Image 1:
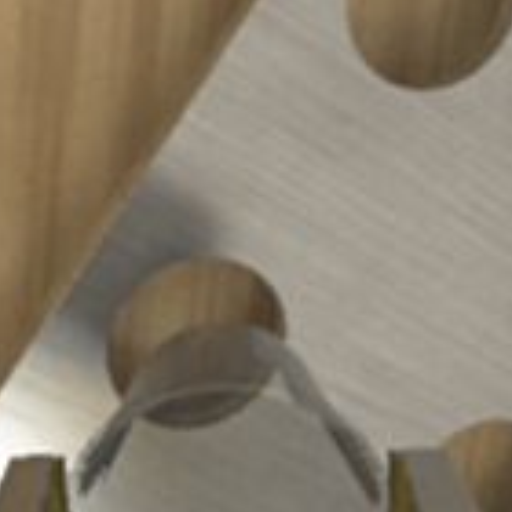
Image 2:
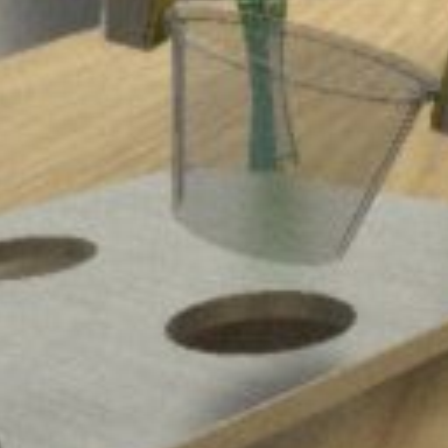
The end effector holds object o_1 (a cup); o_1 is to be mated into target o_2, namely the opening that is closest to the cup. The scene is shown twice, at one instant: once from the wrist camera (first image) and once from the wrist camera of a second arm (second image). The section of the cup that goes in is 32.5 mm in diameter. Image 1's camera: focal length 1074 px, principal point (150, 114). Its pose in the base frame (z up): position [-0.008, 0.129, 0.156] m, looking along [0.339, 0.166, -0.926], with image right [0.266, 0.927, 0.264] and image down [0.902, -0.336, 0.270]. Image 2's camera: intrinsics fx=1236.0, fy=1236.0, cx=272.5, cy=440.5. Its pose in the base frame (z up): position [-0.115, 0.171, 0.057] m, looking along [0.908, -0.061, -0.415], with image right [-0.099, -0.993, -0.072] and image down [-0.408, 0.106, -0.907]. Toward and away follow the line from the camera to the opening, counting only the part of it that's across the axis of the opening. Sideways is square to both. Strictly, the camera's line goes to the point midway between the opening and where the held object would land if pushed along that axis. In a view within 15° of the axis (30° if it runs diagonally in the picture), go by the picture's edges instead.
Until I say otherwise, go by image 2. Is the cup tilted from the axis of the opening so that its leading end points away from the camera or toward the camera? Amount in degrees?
Away, 3.5 deg
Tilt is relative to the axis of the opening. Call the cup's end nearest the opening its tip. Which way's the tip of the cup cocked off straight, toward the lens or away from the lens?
Away
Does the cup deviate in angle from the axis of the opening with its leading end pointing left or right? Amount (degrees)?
Left, 17.7 deg
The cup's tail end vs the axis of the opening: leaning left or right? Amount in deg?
Right, 17.7 deg
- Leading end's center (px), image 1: (223, 404)
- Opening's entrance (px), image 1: (198, 345)
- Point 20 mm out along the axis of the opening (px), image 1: (233, 399)
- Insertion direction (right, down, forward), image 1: [-0.26, -0.27, 0.93]
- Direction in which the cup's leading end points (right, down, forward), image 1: [0.05, -0.29, 0.96]
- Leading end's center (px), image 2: (259, 229)
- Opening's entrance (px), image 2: (260, 320)
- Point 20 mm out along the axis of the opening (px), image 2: (252, 215)
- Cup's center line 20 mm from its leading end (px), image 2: (285, 122)
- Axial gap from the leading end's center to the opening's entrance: 16.5 mm
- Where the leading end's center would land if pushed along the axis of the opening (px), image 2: (266, 315)
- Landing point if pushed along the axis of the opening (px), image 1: (195, 359)
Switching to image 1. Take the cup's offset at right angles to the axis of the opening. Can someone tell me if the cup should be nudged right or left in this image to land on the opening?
It should be nudged right.
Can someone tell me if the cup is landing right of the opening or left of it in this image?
It's landing left of it.
